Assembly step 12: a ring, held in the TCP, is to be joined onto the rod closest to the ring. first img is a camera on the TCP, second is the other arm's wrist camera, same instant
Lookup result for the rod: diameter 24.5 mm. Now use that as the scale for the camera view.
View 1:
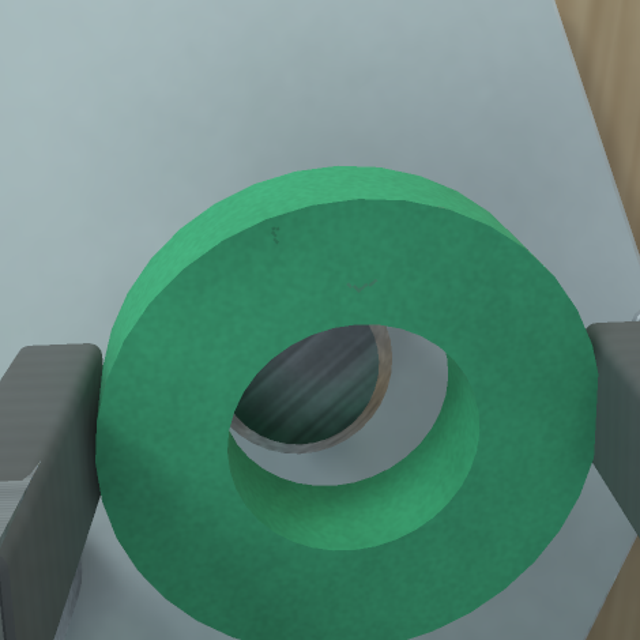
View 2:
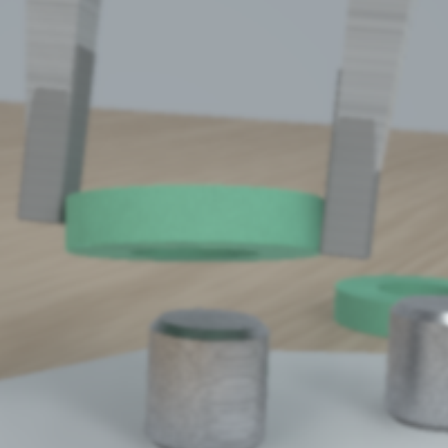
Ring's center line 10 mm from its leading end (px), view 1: (354, 437)
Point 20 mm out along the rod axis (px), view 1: (309, 421)
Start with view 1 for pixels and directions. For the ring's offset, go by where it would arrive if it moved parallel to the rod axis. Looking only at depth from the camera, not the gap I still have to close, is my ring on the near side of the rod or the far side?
It's on the near side.
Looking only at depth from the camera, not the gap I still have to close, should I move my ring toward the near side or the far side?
Toward the far side.
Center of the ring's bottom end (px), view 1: (335, 385)
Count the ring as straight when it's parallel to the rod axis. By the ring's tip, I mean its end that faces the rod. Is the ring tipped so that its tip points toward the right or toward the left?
Its tip points toward the left.
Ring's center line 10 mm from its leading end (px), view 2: (194, 203)
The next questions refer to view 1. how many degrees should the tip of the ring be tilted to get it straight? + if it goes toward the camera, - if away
-13.7°
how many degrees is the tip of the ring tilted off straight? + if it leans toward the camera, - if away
+13.7°
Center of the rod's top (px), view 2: (210, 318)
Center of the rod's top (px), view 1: (298, 364)
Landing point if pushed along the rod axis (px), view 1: (325, 351)
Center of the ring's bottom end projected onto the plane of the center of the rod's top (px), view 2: (191, 318)
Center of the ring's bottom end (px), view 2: (194, 253)
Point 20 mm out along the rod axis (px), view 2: (214, 220)
